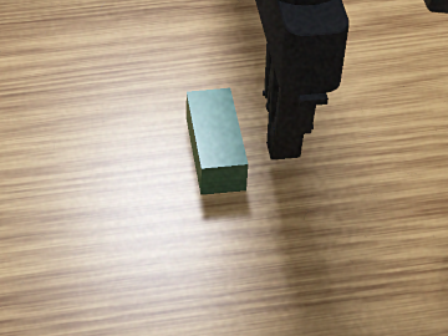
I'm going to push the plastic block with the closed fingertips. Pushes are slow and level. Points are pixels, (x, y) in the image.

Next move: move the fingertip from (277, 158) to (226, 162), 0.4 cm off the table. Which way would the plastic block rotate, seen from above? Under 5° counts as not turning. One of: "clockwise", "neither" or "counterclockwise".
clockwise
